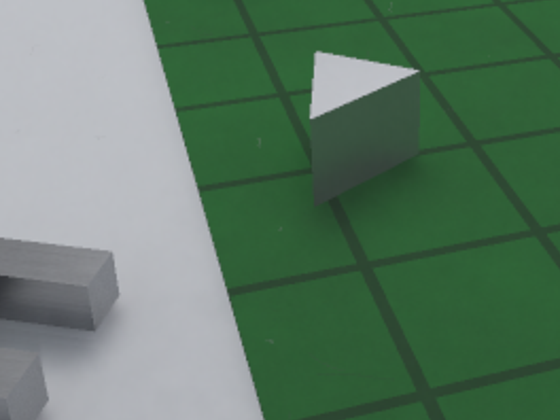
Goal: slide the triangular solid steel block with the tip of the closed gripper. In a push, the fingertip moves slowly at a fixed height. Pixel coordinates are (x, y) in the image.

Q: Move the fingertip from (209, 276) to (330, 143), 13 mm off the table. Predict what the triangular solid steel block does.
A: It slides along with almost no turn.
